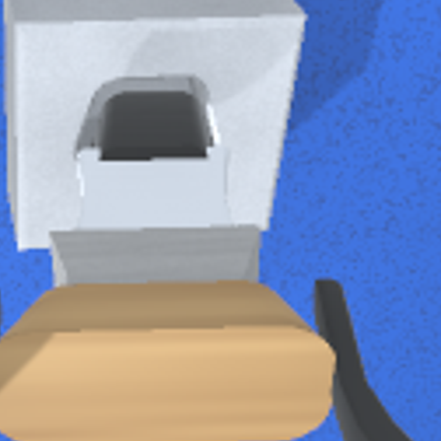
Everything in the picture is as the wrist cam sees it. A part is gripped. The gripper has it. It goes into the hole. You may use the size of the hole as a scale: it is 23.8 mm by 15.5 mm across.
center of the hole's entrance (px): (149, 122)
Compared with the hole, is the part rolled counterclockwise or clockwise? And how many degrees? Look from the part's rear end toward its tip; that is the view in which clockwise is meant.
counterclockwise, 6°
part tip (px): (152, 119)
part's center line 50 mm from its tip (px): (157, 333)
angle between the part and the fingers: 0°
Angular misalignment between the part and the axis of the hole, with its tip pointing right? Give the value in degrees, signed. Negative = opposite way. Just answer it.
+11
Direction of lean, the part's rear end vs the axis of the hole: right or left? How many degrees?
left, 11°
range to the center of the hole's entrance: 16.1 cm
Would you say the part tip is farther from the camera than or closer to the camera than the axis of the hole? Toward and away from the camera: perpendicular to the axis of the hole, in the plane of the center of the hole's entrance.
closer
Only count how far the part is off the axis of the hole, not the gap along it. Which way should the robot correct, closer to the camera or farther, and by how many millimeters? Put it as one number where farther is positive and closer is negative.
+2.0 mm
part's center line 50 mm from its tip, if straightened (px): (241, 326)
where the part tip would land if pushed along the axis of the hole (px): (148, 111)
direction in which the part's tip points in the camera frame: [-0.01, -0.60, 0.80]
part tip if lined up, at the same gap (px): (152, 130)
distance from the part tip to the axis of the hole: 2.1 mm
